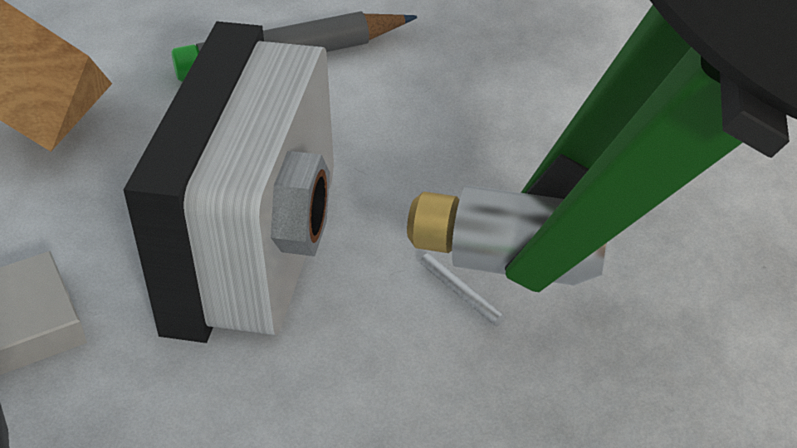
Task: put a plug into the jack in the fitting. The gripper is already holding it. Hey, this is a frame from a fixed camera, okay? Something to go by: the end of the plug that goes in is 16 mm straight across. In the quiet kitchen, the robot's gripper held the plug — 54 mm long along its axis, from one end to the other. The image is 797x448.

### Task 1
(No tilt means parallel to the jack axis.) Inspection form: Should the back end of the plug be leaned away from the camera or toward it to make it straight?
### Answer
The back end should be leaned 4° away from the camera.

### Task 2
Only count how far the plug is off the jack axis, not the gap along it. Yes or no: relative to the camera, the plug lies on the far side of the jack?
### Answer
Yes

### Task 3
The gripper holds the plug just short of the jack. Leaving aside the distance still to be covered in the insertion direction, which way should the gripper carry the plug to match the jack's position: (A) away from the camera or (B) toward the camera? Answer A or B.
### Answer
B

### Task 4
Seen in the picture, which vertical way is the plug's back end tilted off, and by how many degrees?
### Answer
Down, 2°

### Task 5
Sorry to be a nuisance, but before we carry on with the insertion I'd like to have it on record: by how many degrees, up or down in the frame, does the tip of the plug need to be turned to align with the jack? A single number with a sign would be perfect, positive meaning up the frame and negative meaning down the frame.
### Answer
-2°

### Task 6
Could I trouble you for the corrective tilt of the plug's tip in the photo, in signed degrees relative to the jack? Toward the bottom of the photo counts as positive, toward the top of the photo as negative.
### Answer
+2°
